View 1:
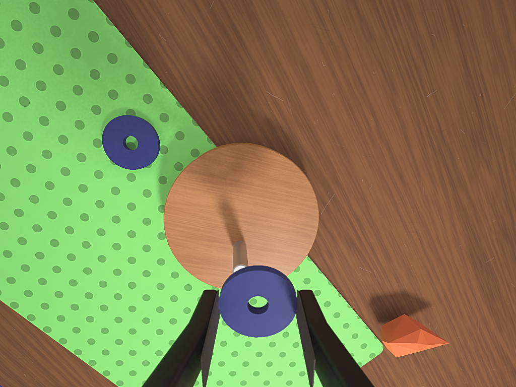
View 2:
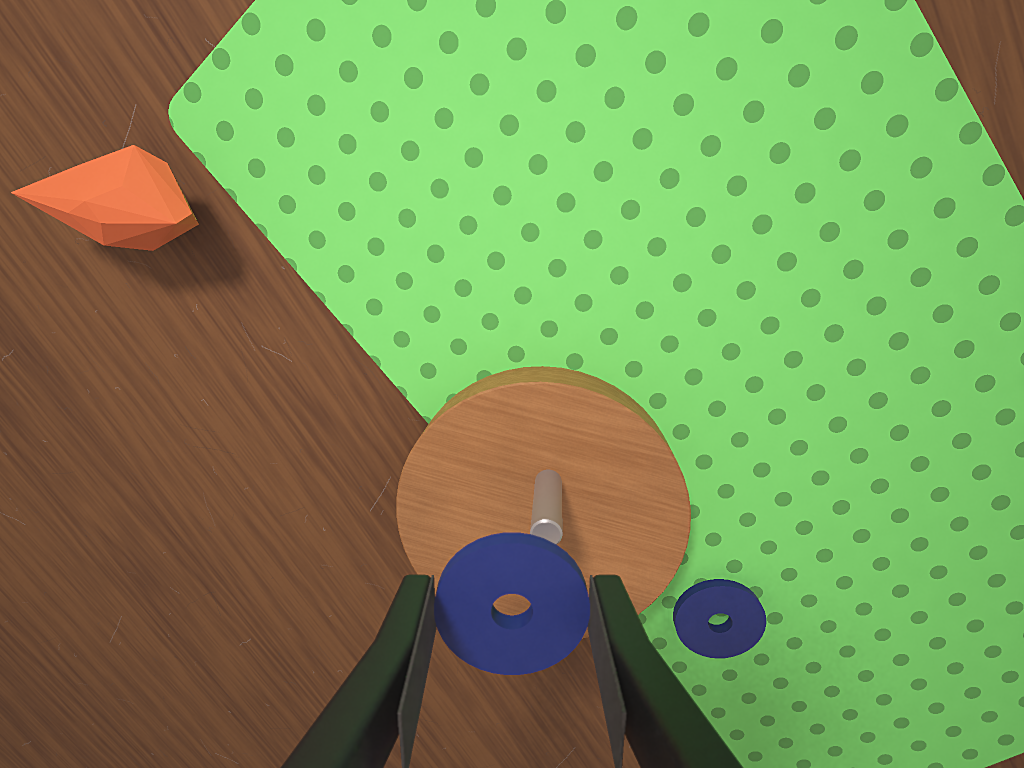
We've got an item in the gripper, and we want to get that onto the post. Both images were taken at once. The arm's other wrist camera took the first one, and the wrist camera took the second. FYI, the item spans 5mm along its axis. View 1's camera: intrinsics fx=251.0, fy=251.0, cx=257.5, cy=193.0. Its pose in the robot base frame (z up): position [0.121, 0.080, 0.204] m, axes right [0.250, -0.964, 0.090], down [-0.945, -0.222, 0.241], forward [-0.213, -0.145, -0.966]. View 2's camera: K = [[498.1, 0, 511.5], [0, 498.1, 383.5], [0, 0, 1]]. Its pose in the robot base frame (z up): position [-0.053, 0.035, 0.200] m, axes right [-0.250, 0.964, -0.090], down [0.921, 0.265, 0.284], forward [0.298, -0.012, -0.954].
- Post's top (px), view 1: [240, 272]
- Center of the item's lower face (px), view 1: [258, 298]
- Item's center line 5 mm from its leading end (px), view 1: [258, 305]
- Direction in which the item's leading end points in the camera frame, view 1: [0.00, -0.26, 0.96]
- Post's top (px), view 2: [546, 534]
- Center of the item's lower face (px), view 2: [511, 598]
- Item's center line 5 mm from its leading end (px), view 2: [511, 611]
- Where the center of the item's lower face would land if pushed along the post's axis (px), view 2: [519, 536]
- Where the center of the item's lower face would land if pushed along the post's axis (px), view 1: [253, 269]

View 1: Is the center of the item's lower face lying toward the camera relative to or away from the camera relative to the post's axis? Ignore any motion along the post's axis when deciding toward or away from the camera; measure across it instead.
Toward

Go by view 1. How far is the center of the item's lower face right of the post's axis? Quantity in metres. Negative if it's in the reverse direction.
0.0085

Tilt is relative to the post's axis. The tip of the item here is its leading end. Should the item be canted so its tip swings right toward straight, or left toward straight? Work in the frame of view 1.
Left

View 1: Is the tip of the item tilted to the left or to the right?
The tip is tilted to the right.

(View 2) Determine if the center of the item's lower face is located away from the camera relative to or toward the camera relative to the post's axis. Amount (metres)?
0.0018 m away
